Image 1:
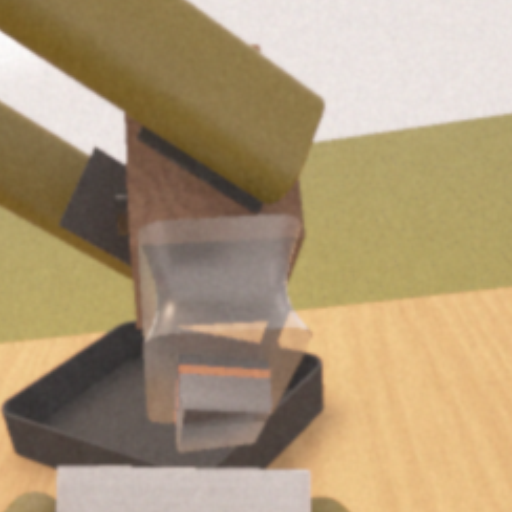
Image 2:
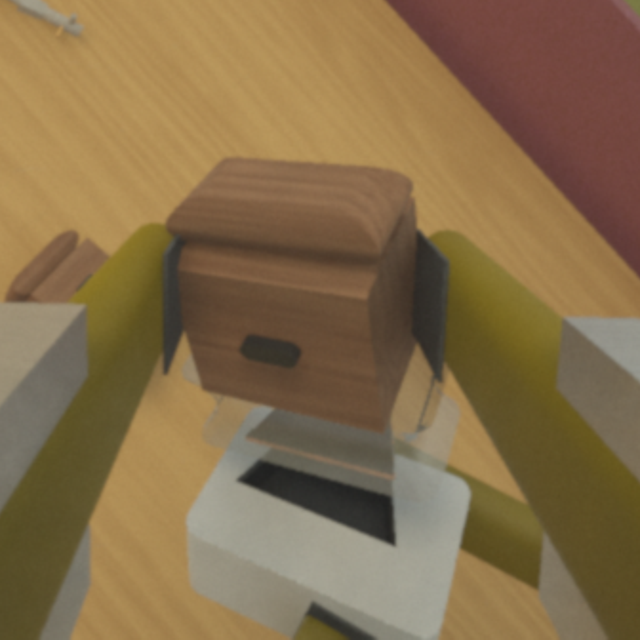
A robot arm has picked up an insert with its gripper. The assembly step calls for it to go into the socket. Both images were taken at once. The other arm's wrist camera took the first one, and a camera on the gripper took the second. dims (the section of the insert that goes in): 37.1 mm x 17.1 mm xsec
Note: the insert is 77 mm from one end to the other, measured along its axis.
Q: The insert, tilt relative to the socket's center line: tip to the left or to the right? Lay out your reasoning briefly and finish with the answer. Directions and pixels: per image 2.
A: Tip at (333, 448)
50 mm back along its center line: (304, 290)
If it were straight, that would be at (350, 290)
The difference has a component of 45.7 px to the left
At about 4.78 px/mm, that's 45.7 / 4.78 = 9.6 mm
Its rear end leans asin(9.6 / 50) = 11° that way, so its tip points to the right
So: right

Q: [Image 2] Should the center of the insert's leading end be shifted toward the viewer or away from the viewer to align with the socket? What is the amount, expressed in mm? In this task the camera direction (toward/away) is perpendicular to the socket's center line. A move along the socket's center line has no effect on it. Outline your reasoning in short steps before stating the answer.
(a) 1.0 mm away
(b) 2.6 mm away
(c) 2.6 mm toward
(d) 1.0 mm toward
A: Image 2: tip at (333, 448), socket at (326, 479)
Image 1: tip at (221, 431), socket at (207, 472)
Let g be the gap along the axis, d the offset away from image 2's camera, and s the offset to the right in image 2
s ≈ 0.8 mm
In image 2 it looks 7.1 mm out along the axis: 0.6 g + 0.8 d = 7.1
In image 1 it looks 8.4 mm out along the axis: 1.0 g - 0.01 d + 0.02 s = 8.4
Solving: g = 8.4 mm, d = 2.6 mm
So: c
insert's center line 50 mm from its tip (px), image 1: (205, 208)
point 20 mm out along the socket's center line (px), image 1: (208, 373)
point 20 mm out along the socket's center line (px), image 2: (332, 424)
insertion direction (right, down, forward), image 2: [-0.02, 0.86, 0.51]
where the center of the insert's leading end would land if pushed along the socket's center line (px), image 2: (330, 470)
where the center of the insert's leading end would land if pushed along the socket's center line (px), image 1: (221, 472)

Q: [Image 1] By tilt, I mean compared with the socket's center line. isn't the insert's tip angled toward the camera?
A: yes

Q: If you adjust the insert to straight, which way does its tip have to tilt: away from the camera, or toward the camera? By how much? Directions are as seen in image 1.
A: Away from the camera, 10 degrees
